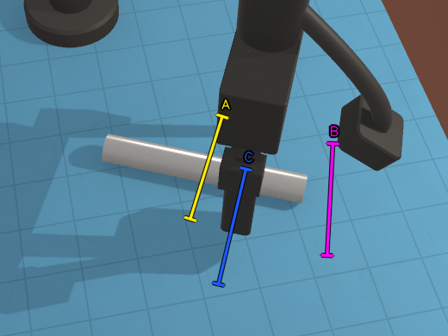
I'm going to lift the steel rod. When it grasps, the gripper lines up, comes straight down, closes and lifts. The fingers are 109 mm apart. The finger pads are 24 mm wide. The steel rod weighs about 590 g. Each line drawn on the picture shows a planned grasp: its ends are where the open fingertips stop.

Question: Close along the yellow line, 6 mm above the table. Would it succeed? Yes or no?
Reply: No
